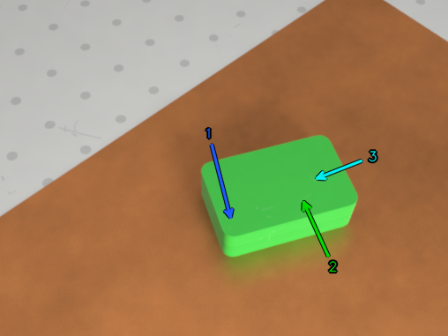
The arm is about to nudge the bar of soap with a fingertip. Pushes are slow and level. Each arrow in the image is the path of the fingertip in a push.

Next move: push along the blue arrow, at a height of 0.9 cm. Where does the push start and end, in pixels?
From (211, 145) to (230, 216)

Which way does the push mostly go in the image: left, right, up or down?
down

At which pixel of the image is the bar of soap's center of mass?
(276, 194)

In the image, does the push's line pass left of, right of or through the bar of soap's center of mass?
Left of it

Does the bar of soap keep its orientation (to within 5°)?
No.
